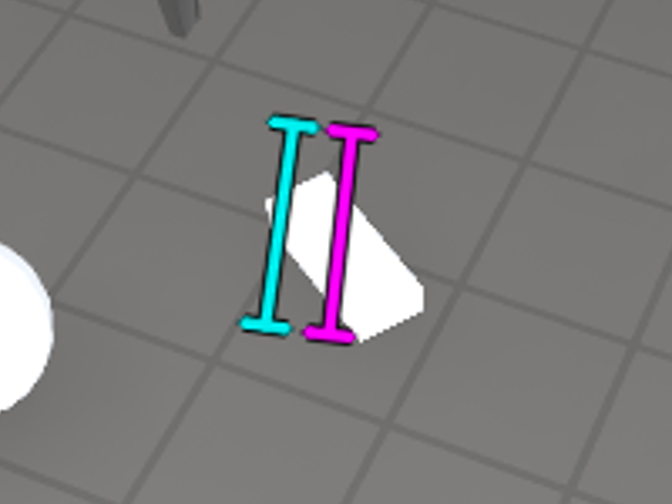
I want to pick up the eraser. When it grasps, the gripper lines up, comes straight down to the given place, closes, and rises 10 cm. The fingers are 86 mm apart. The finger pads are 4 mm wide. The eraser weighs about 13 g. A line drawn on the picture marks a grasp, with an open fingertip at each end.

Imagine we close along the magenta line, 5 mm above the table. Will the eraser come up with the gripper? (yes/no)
yes
